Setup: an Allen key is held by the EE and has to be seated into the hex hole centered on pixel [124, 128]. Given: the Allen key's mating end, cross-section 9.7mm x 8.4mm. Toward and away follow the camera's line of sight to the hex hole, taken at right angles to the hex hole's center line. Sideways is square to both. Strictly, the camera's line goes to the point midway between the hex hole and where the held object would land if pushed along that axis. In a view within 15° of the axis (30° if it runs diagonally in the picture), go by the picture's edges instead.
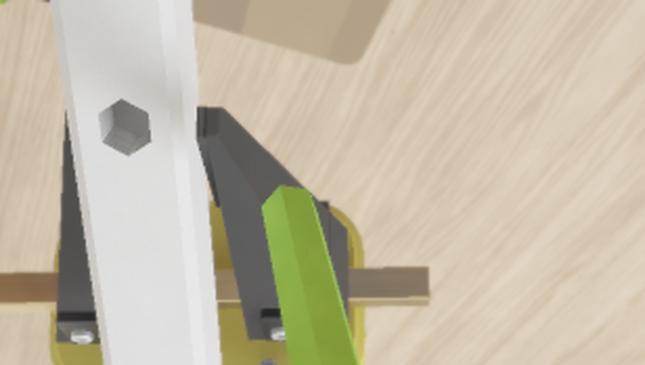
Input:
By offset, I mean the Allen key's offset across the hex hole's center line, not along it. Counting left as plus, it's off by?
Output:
-30.6 mm
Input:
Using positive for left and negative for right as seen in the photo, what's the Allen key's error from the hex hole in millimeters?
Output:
-30.6 mm
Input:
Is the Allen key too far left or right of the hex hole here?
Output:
right
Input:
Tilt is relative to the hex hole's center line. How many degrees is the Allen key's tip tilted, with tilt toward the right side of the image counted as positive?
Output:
-9°
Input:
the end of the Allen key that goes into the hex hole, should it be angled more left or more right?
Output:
right
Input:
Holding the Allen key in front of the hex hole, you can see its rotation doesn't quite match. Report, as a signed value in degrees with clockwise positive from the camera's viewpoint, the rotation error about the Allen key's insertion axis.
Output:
-17 degrees
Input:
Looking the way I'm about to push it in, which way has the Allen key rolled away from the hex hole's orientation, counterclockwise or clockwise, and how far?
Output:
Counterclockwise, 17°.
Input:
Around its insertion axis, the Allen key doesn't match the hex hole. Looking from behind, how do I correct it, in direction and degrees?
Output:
Clockwise by 17°
